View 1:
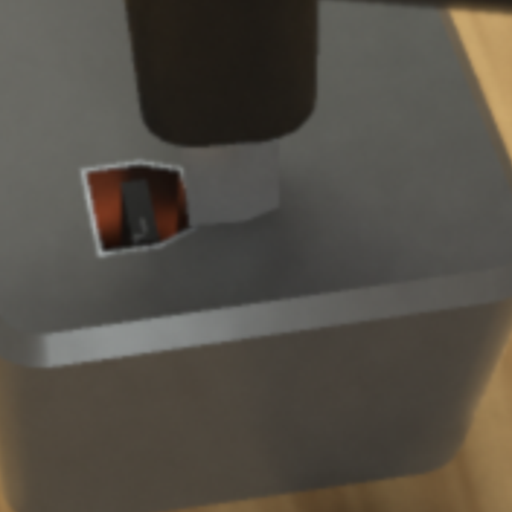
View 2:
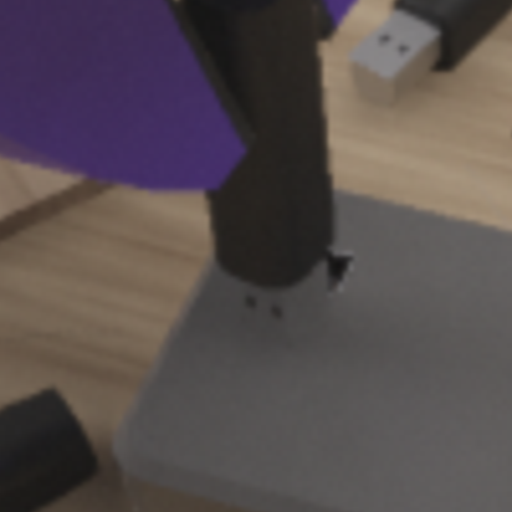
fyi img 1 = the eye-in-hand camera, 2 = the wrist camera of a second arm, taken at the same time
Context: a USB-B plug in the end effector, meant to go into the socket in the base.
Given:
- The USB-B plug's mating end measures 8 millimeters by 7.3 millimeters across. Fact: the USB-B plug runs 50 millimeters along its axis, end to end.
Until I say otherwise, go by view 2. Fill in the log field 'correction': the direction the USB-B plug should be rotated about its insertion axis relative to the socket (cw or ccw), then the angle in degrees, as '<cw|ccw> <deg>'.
ccw 10
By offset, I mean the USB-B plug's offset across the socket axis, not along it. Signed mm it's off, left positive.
3.7 mm
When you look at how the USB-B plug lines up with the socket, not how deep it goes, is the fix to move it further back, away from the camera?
Yes
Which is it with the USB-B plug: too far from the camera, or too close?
Too close to the camera, 6.9 mm.
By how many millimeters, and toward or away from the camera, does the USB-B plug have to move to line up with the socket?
6.9 mm away from the camera.
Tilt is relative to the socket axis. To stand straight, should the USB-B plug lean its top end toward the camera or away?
toward
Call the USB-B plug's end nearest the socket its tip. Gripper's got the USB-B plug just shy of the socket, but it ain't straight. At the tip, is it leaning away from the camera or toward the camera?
Toward
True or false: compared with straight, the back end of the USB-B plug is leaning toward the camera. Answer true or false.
false
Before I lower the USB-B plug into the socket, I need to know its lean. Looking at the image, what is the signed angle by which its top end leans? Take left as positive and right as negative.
-3°
